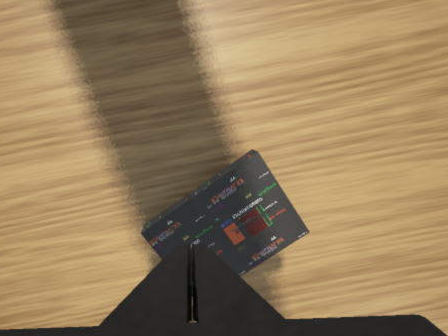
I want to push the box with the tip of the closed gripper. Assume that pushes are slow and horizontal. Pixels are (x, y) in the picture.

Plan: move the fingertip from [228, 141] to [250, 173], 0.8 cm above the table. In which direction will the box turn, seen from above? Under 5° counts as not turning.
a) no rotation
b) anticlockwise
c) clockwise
c
